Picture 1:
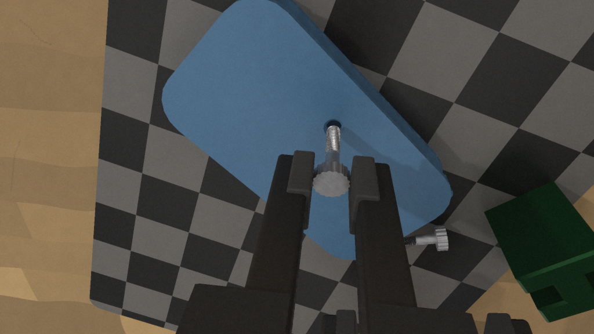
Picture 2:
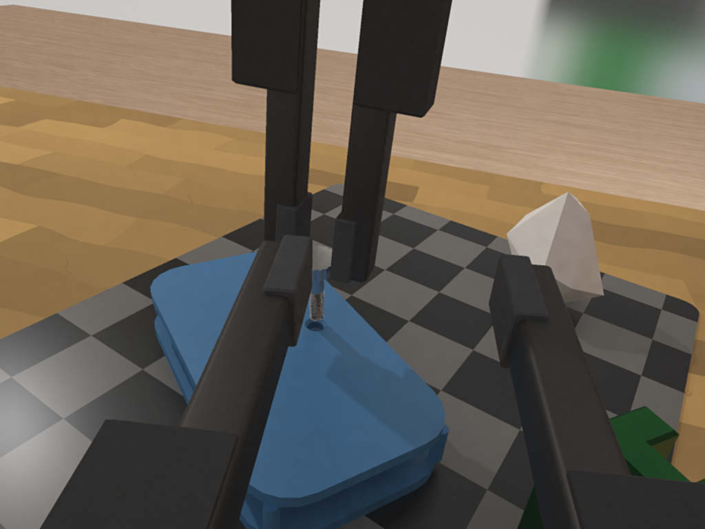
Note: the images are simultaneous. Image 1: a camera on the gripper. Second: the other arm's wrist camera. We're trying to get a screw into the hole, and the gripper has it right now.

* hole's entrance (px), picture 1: (333, 128)
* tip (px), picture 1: (333, 130)
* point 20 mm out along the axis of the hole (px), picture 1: (332, 151)
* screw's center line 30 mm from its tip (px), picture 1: (331, 180)
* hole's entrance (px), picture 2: (315, 324)
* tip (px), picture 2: (316, 316)
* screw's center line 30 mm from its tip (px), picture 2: (316, 261)
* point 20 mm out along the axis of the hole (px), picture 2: (318, 283)
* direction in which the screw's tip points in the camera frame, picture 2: [-0.04, 0.75, 0.66]
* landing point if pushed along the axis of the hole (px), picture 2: (316, 323)
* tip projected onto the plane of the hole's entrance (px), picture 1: (333, 126)
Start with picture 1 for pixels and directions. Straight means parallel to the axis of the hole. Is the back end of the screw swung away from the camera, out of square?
Yes
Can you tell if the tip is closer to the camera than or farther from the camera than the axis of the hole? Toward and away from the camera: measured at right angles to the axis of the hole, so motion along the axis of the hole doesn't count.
closer
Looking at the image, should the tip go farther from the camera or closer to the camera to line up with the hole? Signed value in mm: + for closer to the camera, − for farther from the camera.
-1
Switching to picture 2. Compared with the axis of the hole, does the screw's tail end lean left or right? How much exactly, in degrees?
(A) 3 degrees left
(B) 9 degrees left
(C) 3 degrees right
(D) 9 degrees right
A
